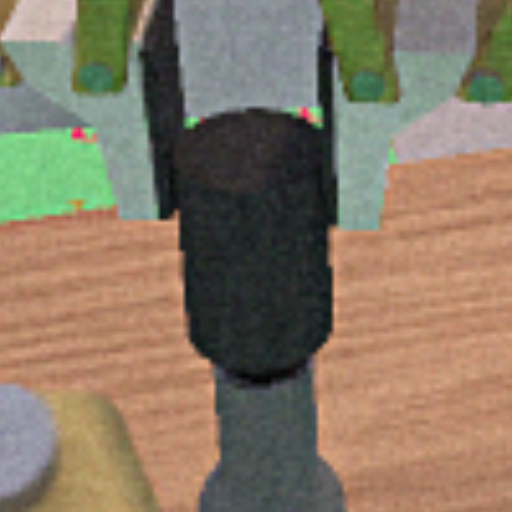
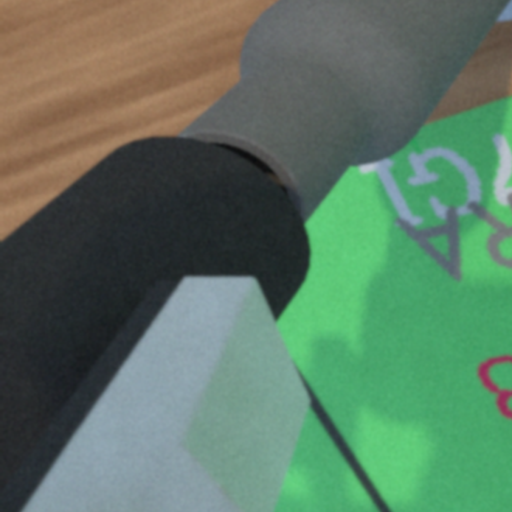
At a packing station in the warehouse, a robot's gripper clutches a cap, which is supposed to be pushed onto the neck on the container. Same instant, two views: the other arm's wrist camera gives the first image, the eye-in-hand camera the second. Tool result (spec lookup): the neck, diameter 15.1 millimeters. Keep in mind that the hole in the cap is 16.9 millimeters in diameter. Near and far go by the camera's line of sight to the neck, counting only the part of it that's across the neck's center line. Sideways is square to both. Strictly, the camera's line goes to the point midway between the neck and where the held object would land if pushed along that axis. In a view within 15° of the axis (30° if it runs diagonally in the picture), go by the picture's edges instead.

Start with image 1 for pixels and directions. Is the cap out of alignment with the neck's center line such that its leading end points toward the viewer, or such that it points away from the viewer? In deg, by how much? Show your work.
Leading end at (260, 325)
30 mm back along its center line: (250, 150)
If it were straight, that would be at (250, 150)
The difference has a component of 0.1 px away from the viewer
At about 3.9 px/mm, that's 0.1 / 3.9 = 0.0 mm
Its rear end leans asin(0.0 / 30) = 0° that way
Answer: 0°
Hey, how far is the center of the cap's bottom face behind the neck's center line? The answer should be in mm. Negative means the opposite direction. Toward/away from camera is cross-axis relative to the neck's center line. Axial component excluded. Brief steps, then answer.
Image 1: leading end at (260, 325), neck at (263, 355)
Image 2: leading end at (202, 230), neck at (229, 195)
Let g be the gap along the axis, d the offset away from image 1's camera, and s the offset to the right in image 1
s ≈ -0.2 mm
In image 1 it looks 4.3 mm out along the axis: 0.77 g + 0.63 d = 4.3
In image 2 it looks 4.3 mm out along the axis: 0.65 g - 0.39 d - 0.65 s = 4.3
Solving: g = 6.1 mm, d = -0.6 mm
Answer: -0.6
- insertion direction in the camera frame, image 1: [0.03, 0.90, 0.43]
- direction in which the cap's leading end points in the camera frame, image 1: [0.03, 0.90, 0.43]
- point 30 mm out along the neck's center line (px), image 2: (55, 379)
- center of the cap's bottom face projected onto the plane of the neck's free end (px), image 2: (230, 200)
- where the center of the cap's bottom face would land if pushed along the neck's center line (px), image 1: (261, 358)
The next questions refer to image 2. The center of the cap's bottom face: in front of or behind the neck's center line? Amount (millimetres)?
0.5 mm behind
